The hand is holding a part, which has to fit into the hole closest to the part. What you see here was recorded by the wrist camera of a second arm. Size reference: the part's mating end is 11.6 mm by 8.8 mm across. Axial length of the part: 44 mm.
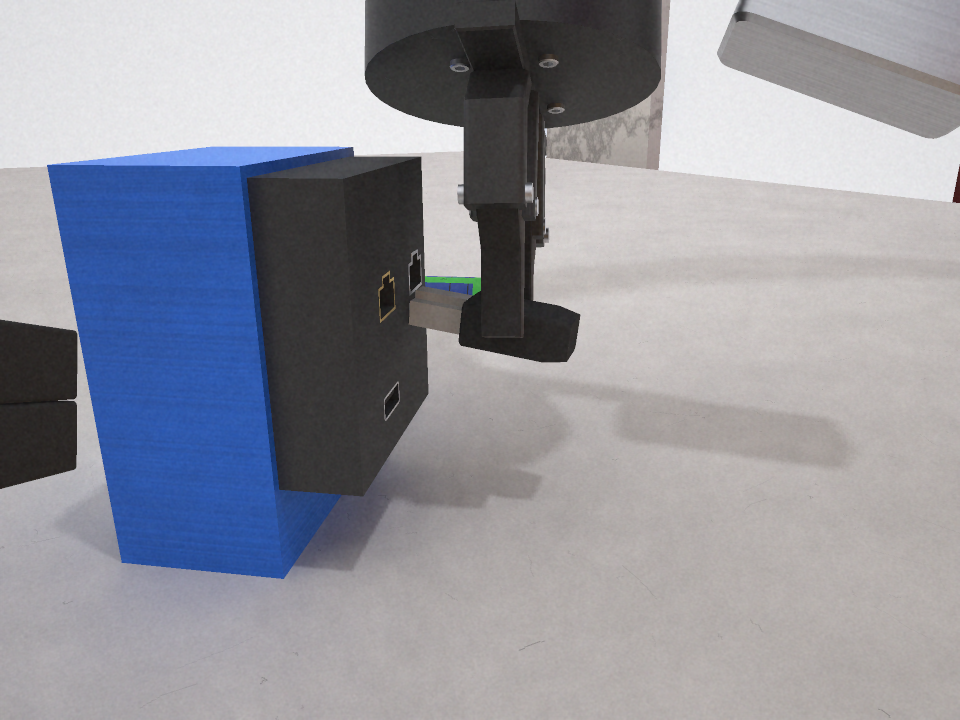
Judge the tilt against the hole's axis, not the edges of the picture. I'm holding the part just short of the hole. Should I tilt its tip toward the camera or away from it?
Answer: Toward the camera.

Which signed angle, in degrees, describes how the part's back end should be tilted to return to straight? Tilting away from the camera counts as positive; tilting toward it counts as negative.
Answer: +6°

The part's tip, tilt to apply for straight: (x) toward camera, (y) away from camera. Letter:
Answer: x

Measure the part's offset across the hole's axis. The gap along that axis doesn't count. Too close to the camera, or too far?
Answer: Too close.

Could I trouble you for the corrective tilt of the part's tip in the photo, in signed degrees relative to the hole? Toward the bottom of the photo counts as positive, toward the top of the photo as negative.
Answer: +8°

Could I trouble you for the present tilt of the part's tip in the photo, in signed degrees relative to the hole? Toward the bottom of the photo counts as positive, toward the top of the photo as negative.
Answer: -8°

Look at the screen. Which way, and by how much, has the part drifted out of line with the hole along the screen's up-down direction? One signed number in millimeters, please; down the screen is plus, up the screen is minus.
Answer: +9 mm
